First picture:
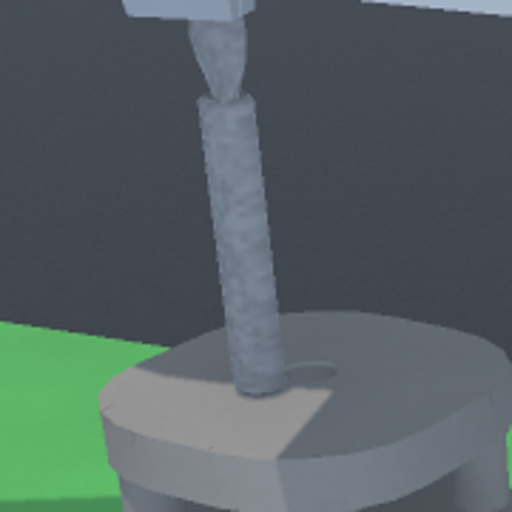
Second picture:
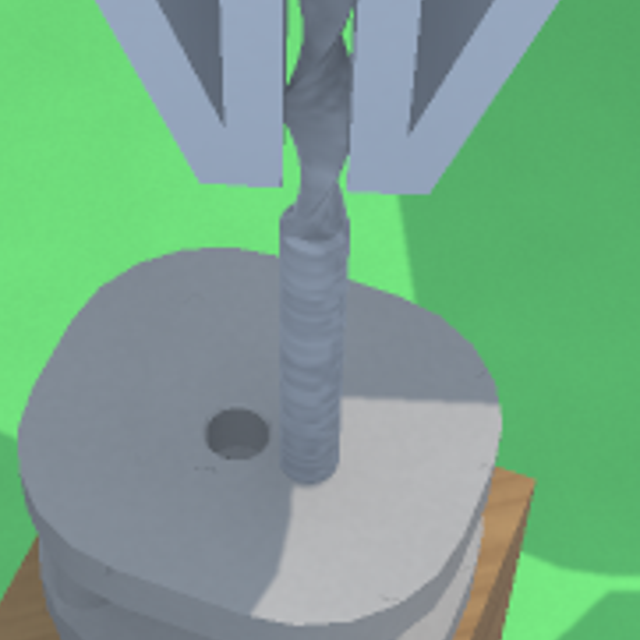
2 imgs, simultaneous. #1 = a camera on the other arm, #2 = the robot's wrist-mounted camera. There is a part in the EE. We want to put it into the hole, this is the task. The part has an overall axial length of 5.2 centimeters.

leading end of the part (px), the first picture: (260, 389)
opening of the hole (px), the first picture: (310, 371)
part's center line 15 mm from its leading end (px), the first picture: (238, 204)
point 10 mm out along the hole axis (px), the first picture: (297, 252)
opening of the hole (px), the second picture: (237, 431)
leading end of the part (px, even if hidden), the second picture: (308, 462)
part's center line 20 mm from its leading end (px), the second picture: (314, 259)
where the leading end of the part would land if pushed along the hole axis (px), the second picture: (308, 463)
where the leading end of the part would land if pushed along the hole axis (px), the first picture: (260, 390)
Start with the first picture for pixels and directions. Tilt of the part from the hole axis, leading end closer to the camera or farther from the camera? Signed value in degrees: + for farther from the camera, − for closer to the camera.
0
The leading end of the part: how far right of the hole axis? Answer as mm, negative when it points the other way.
-4
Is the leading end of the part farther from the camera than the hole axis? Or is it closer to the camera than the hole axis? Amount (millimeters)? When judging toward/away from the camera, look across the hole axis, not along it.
4 mm closer
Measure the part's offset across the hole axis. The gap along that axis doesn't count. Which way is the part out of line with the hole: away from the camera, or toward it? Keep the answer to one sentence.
It is out of line toward the camera.
